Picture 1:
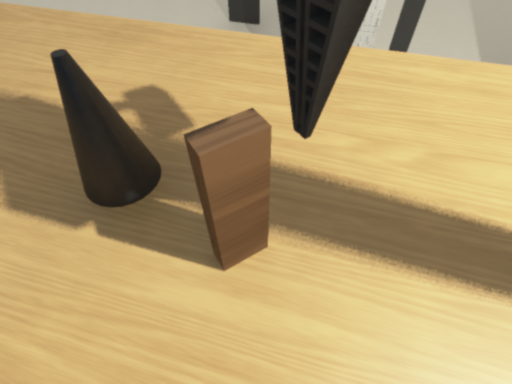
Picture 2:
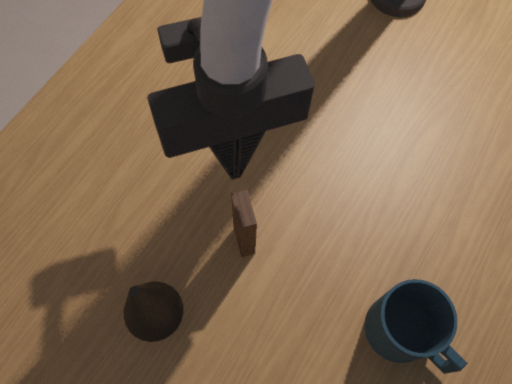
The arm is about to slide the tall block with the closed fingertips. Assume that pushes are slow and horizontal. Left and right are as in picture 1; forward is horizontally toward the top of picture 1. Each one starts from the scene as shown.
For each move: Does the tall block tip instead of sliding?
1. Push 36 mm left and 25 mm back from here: Yes
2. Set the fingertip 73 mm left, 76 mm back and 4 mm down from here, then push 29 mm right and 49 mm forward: Yes
